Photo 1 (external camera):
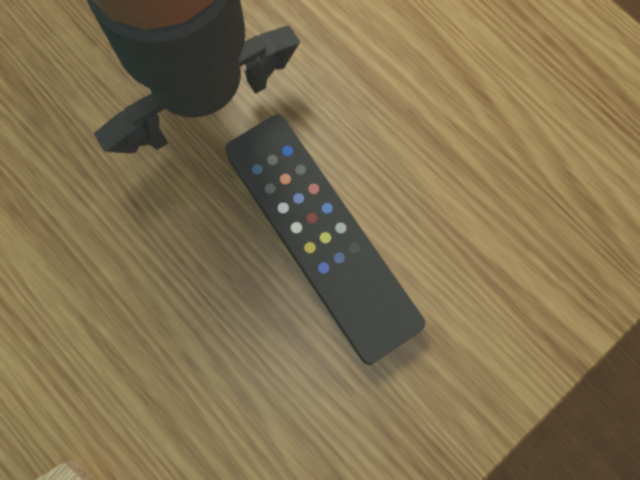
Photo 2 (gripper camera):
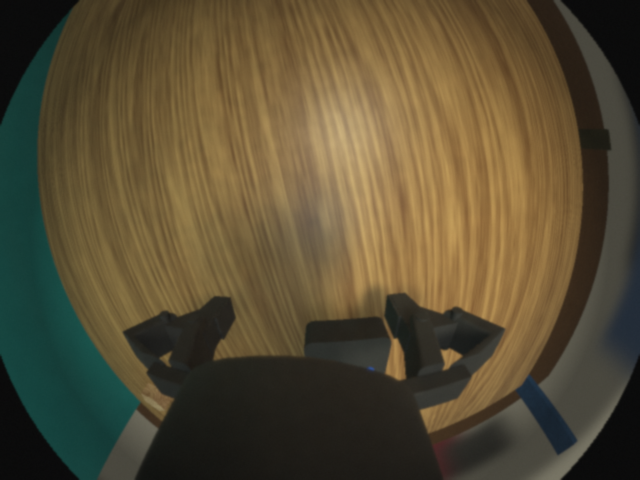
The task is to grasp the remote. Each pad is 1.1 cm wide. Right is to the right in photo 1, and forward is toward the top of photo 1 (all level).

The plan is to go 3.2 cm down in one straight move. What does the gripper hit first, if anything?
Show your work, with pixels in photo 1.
Path of the gripper's tip: [208, 112] to [215, 131]
Height above the table: 2.3 cm to -0.9 cm
After 2.3 cm, a finger hits the table at [259, 108].
Answer: The table
